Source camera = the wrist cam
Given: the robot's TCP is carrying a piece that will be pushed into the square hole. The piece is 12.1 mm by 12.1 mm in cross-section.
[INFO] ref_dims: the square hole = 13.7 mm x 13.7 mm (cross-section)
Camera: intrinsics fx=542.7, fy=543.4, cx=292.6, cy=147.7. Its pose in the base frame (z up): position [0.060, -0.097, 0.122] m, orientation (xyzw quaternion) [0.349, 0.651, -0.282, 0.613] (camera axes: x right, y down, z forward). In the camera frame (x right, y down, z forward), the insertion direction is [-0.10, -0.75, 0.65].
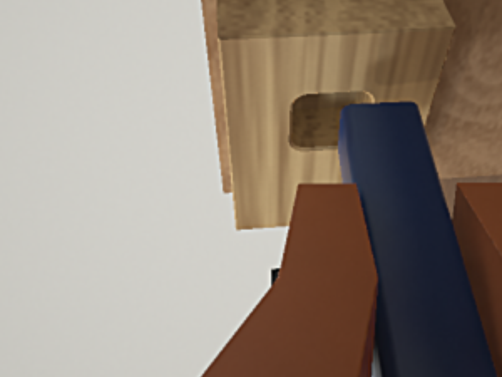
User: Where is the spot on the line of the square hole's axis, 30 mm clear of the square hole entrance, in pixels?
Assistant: (362, 276)

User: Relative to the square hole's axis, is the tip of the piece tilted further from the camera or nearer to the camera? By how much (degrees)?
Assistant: 1° further

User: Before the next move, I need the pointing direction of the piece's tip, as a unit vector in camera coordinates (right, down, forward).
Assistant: [-0.05, -0.75, 0.66]

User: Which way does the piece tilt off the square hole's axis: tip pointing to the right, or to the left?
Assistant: right

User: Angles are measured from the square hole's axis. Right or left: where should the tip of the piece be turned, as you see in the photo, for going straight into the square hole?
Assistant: left

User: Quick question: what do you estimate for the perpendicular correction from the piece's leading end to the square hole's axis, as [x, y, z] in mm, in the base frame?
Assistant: [6.1, -1.3, 5.7]

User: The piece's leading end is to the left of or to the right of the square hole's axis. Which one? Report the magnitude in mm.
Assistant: 7.2 mm right

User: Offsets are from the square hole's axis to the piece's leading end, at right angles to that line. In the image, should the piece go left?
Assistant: Yes

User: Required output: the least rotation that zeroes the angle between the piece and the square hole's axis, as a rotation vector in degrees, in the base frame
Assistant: [-3, 1, -1]

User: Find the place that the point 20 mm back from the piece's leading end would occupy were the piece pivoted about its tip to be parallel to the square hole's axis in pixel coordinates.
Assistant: (406, 237)

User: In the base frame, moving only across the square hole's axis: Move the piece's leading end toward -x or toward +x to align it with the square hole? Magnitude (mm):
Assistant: 6.1 mm +x

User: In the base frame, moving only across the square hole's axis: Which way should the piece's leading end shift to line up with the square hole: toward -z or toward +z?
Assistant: +z

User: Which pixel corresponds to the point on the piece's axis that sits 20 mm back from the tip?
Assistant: (399, 237)

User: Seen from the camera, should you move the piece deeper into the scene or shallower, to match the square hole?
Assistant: Deeper

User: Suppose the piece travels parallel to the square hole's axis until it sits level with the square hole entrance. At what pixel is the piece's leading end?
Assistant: (367, 95)

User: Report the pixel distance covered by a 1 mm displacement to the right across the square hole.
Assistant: 5.7

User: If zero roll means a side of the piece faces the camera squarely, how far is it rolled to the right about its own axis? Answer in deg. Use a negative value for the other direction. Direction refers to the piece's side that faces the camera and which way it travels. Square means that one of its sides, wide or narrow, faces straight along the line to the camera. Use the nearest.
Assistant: 14

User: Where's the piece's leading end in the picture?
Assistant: (376, 130)

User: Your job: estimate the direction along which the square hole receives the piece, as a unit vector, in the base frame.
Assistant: [-0.21, -0.98, 0.00]

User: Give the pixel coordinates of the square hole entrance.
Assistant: (330, 122)
